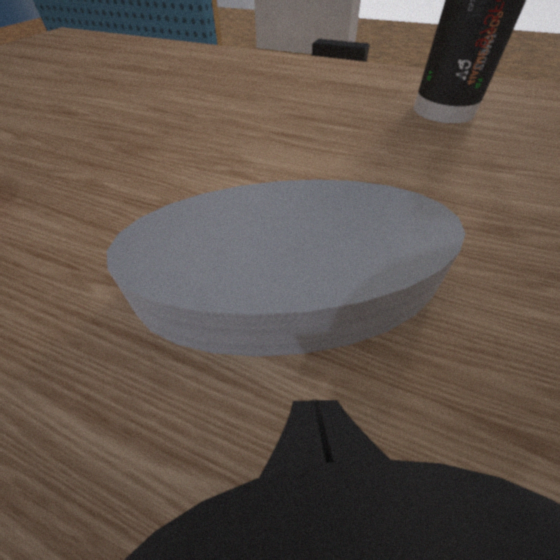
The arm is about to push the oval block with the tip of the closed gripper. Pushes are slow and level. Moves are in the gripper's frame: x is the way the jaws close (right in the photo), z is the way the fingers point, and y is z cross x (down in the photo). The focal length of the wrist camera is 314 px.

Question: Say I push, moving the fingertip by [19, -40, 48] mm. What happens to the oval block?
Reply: It slides, and turns counterclockwise by about 15° (seen from above).

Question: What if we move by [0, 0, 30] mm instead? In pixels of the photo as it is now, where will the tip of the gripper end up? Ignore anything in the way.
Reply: [306, 379]

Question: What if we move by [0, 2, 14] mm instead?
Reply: [310, 405]

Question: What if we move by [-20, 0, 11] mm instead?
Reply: [254, 404]

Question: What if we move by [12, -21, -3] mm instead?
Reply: [355, 365]

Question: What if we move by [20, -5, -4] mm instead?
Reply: [384, 418]

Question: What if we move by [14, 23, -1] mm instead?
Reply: [357, 490]
